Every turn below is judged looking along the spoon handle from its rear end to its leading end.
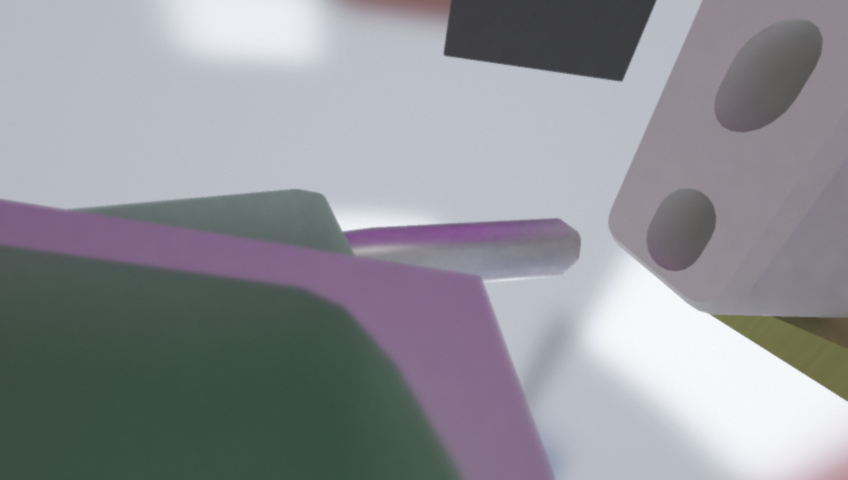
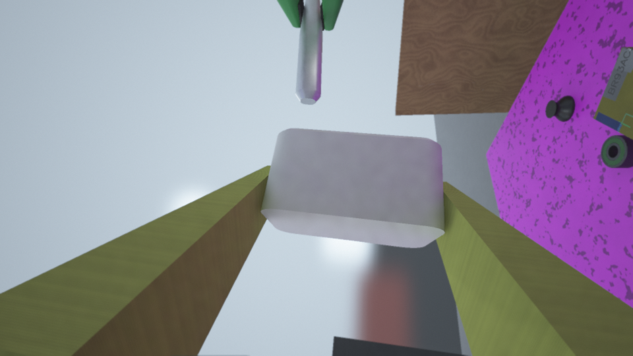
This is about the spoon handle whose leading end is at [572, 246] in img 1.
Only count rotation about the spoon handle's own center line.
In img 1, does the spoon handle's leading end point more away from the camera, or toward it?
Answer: Away
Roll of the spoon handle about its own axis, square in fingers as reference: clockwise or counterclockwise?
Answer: Counterclockwise
